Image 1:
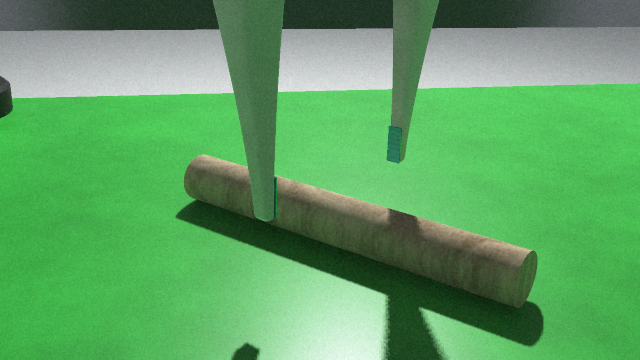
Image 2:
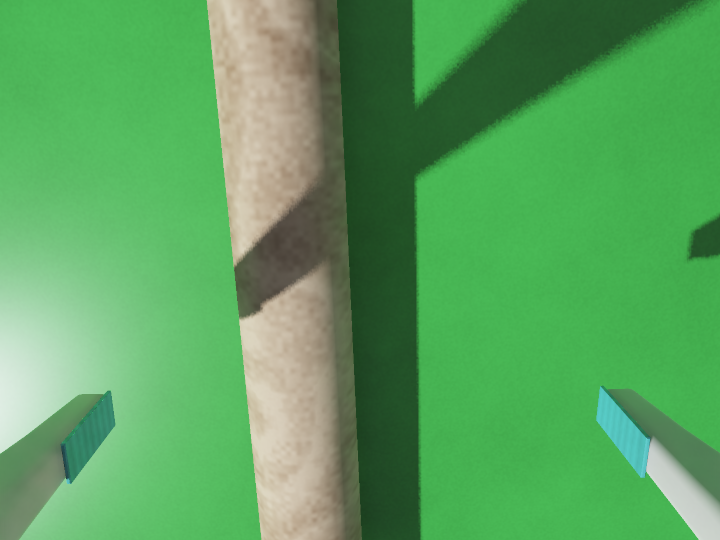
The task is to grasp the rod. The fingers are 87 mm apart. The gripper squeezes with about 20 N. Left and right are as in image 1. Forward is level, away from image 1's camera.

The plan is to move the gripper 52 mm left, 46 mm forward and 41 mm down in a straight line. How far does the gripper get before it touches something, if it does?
About 67 mm
